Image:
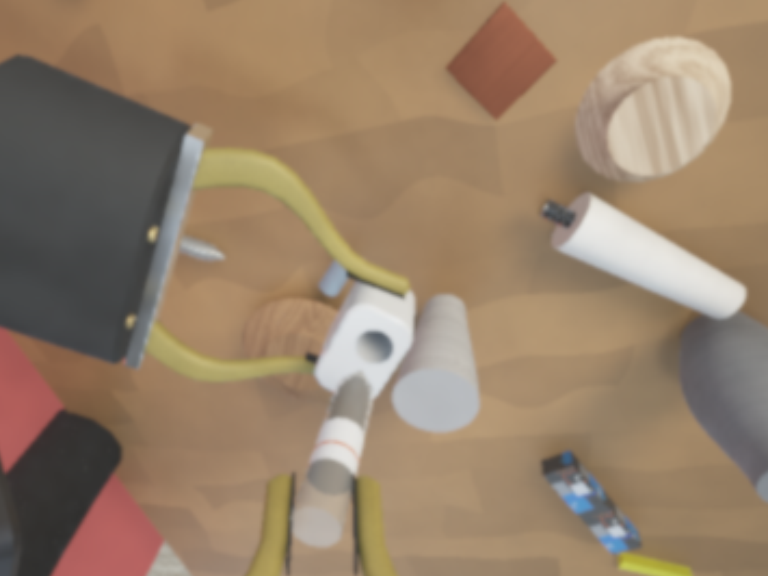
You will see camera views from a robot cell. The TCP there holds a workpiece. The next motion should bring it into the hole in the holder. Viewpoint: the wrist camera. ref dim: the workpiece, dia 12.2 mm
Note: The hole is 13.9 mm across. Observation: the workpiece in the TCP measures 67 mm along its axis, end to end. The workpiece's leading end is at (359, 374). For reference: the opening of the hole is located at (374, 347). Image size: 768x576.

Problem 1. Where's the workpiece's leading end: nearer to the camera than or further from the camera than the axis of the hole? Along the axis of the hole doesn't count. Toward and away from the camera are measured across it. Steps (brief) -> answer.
Leading end at (359, 374), hole at (374, 347)
Gap along the axis ≈ 15.4 mm
Pushed straight in, it lands at (364, 351)
Its miss has a component of 6.2 px further from the camera
Scale that way ≈ 2.45 px/mm
Offset = 6.2 / 2.45 = 2.5 mm
Answer: further
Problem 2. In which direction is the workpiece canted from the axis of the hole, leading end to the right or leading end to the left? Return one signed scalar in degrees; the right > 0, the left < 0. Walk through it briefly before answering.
Leading end at (359, 374)
50 mm back along its center line: (330, 476)
If it were straight, that would be at (337, 477)
The difference has a component of 7.6 px to the left
At about 3.96 px/mm, that's 7.6 / 3.96 = 1.9 mm
Its rear end leans asin(1.9 / 50) = 2° that way, so its leading end points to the right
Answer: 2
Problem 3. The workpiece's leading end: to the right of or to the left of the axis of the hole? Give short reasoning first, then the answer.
Leading end at (359, 374), hole at (374, 347)
Gap along the axis ≈ 15.4 mm
Pushed straight in, it lands at (364, 351)
Its miss has a component of 8.4 px to the left
Scale that way ≈ 2.82 px/mm
Offset = 8.4 / 2.82 = 3.0 mm
Answer: left
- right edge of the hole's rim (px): (393, 351)
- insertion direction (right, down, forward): [0.15, -0.48, 0.87]
